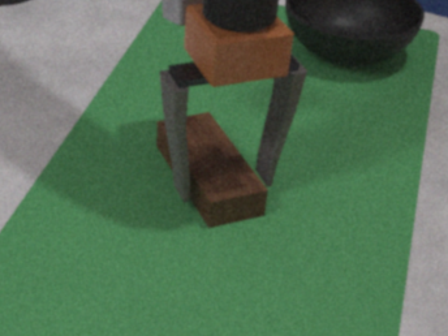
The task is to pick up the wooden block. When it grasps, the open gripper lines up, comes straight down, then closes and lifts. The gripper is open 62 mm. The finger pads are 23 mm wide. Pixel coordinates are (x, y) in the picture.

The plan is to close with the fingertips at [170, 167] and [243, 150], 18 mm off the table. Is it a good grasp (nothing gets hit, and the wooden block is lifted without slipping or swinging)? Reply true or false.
true
